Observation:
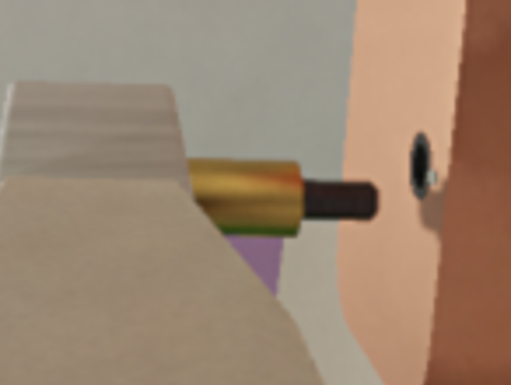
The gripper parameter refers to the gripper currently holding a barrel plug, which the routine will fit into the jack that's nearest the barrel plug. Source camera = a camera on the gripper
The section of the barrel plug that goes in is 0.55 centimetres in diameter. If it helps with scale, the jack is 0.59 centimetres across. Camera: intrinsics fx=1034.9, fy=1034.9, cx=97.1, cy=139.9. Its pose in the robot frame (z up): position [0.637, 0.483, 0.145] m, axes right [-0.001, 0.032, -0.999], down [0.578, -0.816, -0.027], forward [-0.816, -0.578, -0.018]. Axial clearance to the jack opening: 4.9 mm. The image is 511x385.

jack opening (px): (420, 166)
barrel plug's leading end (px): (376, 201)
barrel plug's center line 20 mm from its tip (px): (227, 197)
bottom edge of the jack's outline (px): (420, 188)
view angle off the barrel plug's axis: 74°
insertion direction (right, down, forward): [1.00, 0.03, 0.02]
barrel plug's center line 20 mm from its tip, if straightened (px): (227, 197)
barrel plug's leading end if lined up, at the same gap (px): (383, 165)
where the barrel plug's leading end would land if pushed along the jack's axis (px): (412, 202)

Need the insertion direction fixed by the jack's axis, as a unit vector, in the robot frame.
[0.00, 0.00, -1.00]

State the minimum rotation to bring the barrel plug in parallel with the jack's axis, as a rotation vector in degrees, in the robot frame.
[0, 0, 0]

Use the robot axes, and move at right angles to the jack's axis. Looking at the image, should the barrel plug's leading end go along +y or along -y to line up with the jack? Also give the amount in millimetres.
+y, 6 mm

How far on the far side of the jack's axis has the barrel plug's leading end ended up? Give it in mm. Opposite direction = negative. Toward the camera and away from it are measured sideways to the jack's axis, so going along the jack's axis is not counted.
3

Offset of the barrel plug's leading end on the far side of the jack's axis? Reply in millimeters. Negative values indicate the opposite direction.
3

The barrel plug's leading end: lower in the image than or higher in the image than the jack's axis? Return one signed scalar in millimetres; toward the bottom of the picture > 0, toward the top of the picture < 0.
5

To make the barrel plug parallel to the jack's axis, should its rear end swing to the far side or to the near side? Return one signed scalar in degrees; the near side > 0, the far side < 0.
0
